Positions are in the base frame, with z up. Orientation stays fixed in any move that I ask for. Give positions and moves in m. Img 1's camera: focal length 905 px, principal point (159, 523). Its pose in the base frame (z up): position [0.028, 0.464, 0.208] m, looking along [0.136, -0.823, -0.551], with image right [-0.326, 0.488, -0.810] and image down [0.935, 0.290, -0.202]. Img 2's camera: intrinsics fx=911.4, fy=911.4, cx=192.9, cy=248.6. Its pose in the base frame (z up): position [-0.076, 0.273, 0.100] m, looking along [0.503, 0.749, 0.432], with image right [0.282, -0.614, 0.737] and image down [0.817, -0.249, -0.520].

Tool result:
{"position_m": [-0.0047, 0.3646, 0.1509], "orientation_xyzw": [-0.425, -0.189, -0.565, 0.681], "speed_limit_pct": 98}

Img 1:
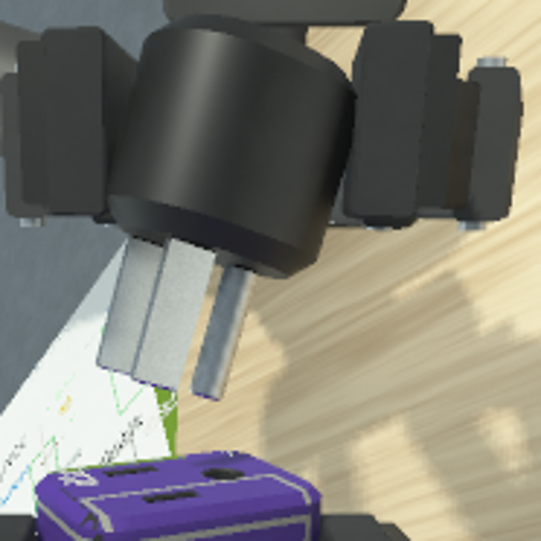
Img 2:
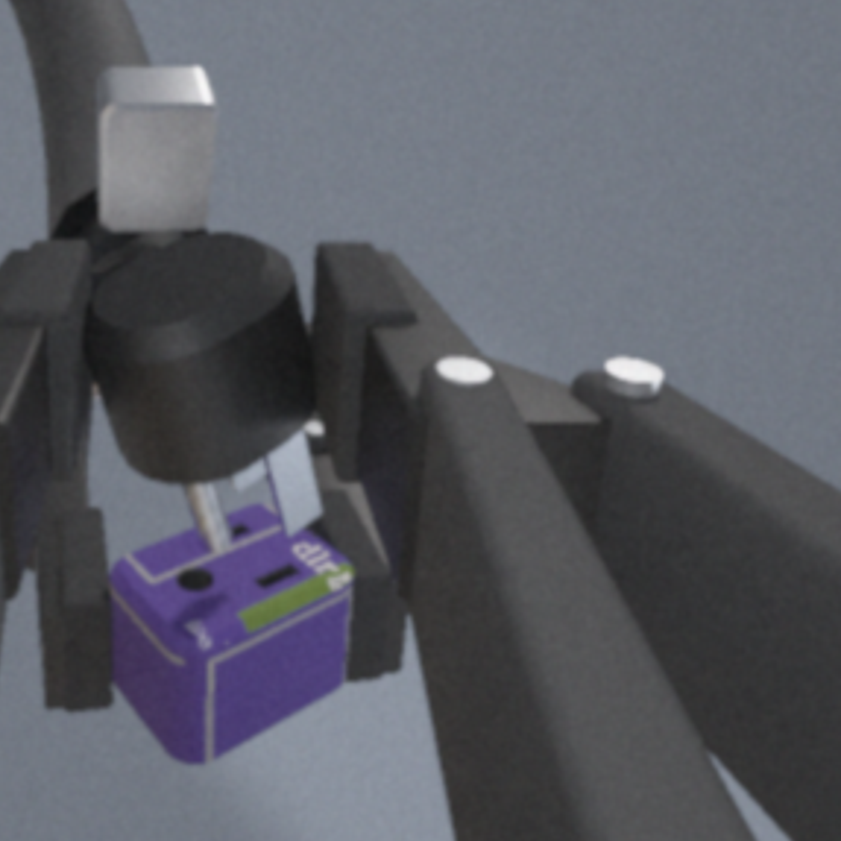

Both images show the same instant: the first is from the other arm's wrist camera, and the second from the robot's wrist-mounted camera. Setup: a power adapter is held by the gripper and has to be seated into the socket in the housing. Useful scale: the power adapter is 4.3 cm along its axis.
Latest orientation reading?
[-0.425, -0.189, -0.565, 0.681]
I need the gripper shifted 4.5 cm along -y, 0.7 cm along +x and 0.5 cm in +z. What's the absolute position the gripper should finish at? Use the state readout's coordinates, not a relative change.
[0.0023, 0.3196, 0.1559]
